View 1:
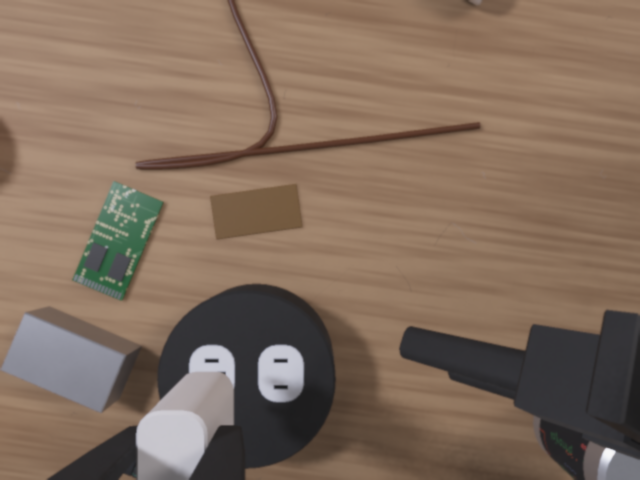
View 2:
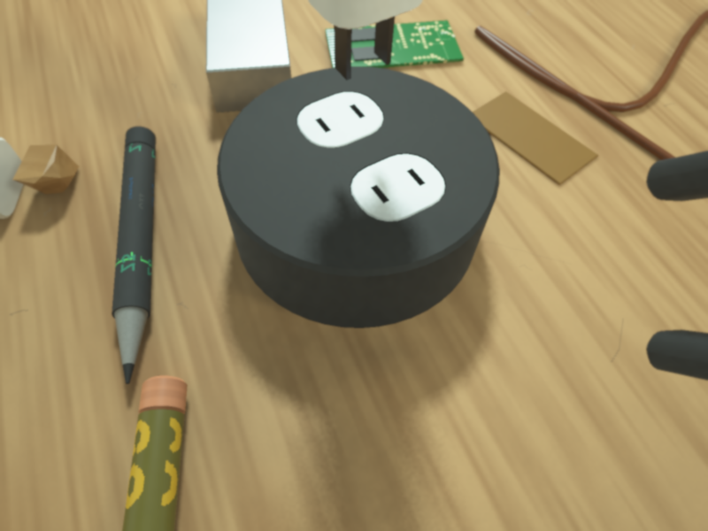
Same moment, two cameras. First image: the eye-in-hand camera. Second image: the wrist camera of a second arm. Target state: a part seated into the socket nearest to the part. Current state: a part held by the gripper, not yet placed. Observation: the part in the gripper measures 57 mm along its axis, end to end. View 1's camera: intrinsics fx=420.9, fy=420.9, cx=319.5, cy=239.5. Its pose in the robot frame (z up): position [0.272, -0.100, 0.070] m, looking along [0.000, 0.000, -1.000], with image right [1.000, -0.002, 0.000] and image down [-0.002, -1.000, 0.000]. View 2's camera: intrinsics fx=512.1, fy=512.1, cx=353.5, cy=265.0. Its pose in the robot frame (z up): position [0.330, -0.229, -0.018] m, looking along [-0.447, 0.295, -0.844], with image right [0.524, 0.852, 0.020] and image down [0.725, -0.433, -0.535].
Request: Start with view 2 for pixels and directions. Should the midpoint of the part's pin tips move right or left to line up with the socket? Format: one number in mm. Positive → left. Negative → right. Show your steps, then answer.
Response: Tip at (362, 66), socket at (340, 117)
Gap along the axis ≈ 24.2 mm
Pushed straight in, it lands at (360, 133)
Its miss has a component of 19.9 px right
Scale that way ≈ 3.16 px/mm
Offset = 19.9 / 3.16 = 6.3 mm
Answer: 6.3

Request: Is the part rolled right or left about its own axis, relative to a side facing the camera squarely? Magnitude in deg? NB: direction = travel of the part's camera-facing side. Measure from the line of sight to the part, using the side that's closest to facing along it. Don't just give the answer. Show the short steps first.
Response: Across its tip, its midline runs from (340, 75) to (384, 58)
Square to the camera, that would run from (336, 65) to (388, 67)
So it's rolled about 33° right
Answer: Right, 33°

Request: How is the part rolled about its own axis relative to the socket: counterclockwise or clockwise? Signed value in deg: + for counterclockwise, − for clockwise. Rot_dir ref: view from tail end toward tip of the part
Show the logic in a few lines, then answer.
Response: Across its tip, its midline runs from (340, 75) to (384, 58)
Matched to the socket, that would run from (340, 75) to (384, 58)
So it's rolled about 0°
Answer: 0

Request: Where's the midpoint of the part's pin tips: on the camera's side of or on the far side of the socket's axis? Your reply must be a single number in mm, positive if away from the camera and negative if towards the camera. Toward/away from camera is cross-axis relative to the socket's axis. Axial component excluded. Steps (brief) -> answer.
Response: View 2: tip at (362, 66), socket at (340, 117)
View 1: tip at (218, 388), socket at (211, 374)
Let g be the gap along the axis, d the offset away from view 2's camera, and s the offset to the right in view 2
s ≈ 6.3 mm
In view 2 it looks 13.5 mm out along the axis: 0.75 g + 0.66 d - 0.02 s = 13.5
In view 1 it looks 6.0 mm across the axis (right is positive): -0.99 d - 0.12 s = 6.0
Solving: g = 24.2 mm, d = -6.8 mm
Answer: -6.8
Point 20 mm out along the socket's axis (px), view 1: (199, 388)
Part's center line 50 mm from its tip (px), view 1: (178, 446)
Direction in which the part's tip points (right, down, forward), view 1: [0.00, 0.00, 1.00]
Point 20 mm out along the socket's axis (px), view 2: (340, 63)
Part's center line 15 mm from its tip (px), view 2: (364, 14)
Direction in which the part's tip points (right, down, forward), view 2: [-0.02, 0.54, 0.84]
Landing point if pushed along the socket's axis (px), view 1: (231, 370)
